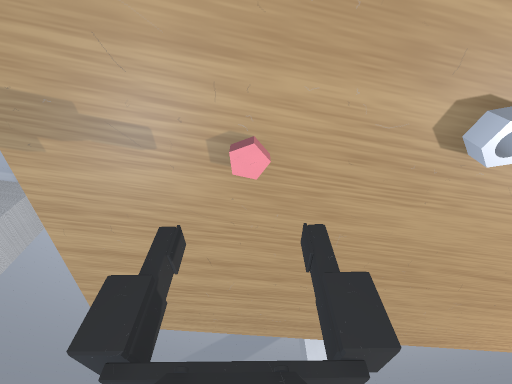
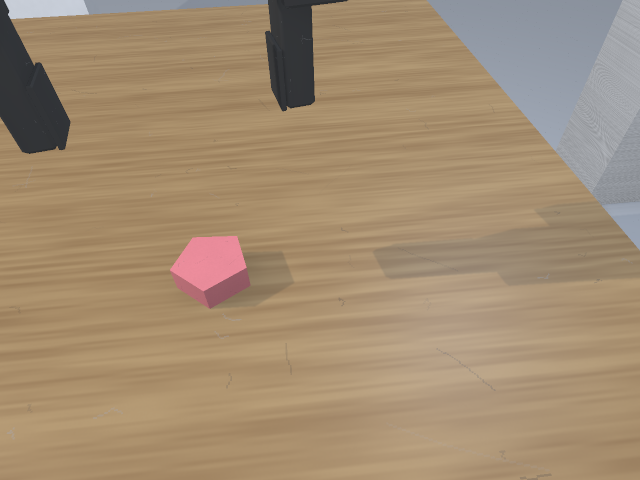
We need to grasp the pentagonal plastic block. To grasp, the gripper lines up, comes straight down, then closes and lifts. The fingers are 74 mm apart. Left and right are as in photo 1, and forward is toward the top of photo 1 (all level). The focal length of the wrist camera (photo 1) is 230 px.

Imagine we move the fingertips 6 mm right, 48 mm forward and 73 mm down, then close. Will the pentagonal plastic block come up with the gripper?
No.

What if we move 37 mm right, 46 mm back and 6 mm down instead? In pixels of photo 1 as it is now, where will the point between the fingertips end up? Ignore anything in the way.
(292, 267)

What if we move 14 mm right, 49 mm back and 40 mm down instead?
(262, 235)
